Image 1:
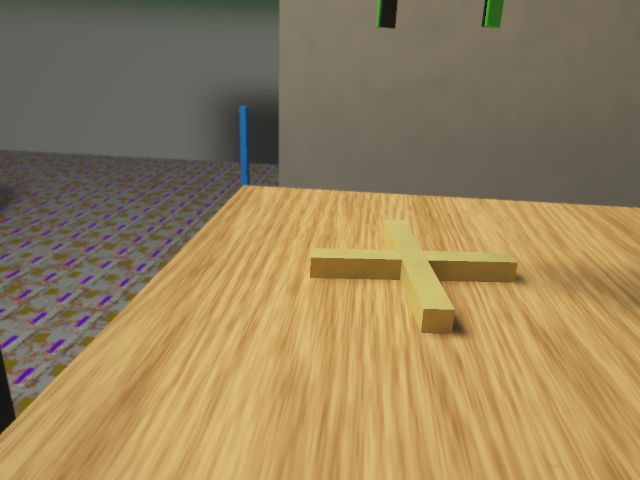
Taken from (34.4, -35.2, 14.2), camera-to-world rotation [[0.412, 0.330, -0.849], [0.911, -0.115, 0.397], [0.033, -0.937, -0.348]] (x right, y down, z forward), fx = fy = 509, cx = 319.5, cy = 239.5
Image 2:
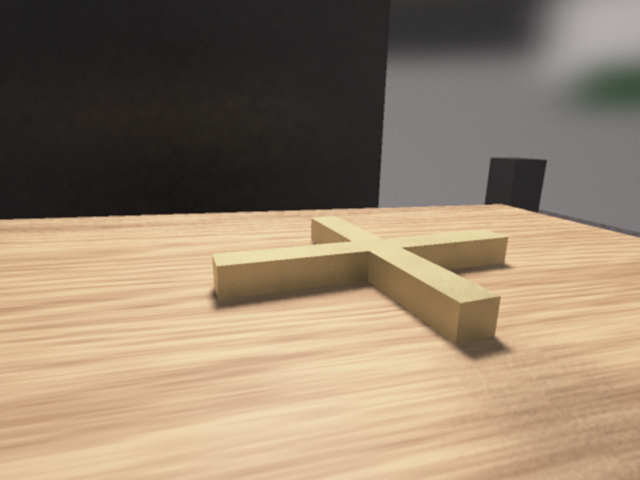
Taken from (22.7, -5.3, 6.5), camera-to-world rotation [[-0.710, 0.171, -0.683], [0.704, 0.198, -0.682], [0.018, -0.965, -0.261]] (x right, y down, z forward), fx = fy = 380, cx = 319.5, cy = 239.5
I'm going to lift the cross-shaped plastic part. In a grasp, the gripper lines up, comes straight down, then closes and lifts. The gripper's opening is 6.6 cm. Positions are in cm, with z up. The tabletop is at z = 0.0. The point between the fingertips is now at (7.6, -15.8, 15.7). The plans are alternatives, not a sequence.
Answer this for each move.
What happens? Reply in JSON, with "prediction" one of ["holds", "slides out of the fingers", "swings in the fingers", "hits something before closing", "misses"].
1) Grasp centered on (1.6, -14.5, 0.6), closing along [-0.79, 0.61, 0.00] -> {"prediction": "slides out of the fingers"}
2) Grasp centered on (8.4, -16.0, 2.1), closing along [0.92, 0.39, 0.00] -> {"prediction": "misses"}
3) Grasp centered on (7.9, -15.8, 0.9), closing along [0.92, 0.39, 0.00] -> {"prediction": "holds"}
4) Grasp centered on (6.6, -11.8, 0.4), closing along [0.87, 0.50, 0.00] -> {"prediction": "hits something before closing"}
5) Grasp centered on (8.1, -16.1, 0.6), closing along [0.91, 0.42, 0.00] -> {"prediction": "holds"}
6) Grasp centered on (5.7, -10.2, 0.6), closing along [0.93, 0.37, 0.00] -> {"prediction": "misses"}
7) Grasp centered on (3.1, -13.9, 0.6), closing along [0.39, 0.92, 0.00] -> {"prediction": "holds"}
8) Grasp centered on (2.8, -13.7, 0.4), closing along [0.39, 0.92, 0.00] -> {"prediction": "holds"}
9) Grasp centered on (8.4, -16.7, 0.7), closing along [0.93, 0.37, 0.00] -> {"prediction": "holds"}
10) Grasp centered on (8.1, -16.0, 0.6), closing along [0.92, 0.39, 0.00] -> {"prediction": "holds"}
